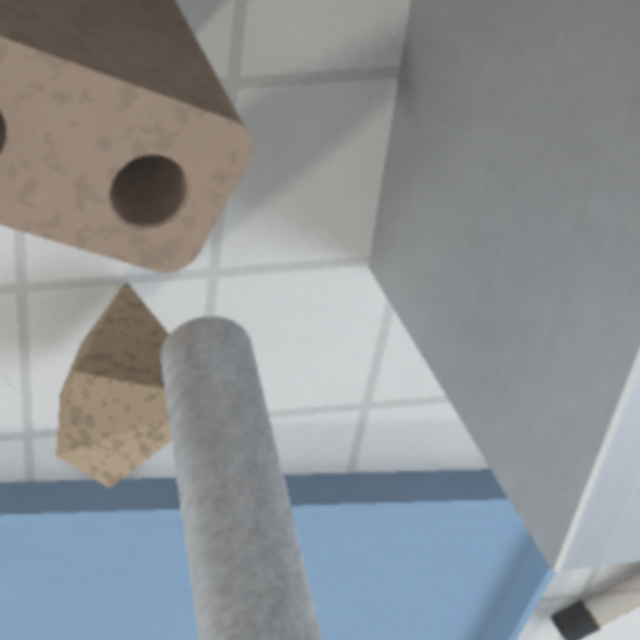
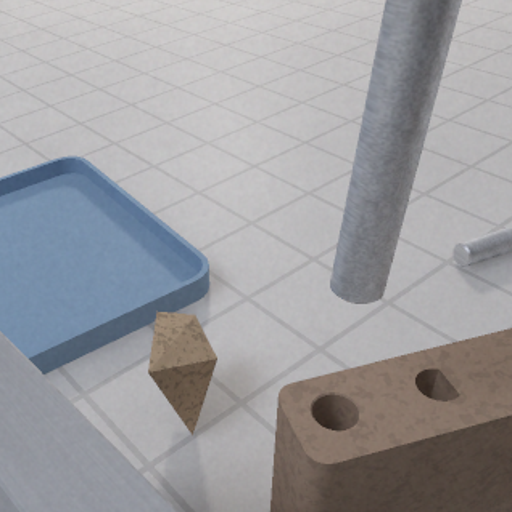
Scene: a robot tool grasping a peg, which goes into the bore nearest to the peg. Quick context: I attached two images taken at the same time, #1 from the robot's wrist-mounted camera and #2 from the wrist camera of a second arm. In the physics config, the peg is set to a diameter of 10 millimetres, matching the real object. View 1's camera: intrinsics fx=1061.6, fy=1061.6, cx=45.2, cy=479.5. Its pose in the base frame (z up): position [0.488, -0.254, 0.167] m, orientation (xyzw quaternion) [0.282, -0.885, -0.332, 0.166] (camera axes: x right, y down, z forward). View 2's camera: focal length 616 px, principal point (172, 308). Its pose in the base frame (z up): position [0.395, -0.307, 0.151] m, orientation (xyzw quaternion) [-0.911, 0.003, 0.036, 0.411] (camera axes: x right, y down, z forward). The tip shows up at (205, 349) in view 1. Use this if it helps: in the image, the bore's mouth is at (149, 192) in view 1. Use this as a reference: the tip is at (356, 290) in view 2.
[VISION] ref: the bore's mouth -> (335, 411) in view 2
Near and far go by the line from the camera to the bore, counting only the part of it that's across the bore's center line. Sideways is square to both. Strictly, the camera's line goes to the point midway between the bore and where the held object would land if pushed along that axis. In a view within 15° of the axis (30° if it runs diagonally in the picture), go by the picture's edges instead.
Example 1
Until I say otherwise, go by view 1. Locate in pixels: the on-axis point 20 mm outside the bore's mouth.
(178, 271)
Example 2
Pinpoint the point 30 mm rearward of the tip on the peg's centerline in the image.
(243, 550)
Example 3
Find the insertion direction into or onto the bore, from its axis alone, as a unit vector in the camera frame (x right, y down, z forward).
[-0.11, -0.68, 0.72]
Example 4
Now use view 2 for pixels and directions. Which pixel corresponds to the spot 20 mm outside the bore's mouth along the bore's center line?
(346, 349)
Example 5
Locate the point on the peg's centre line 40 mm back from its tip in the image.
(405, 74)
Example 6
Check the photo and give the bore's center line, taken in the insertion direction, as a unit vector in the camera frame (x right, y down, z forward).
[0.07, 0.75, 0.66]
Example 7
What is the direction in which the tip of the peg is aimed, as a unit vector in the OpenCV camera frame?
[-0.01, 0.80, 0.61]
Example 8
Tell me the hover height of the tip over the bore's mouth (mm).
35.9 mm
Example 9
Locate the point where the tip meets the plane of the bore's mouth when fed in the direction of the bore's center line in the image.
(335, 411)
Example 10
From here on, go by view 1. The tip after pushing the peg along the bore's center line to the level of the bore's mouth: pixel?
(148, 192)
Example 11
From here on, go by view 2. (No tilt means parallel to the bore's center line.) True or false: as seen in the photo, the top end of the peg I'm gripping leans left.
False
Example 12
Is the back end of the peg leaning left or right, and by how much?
Right, 3°
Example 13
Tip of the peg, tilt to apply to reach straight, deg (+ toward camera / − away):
-5°
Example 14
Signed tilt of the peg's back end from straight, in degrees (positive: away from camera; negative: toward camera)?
+5°
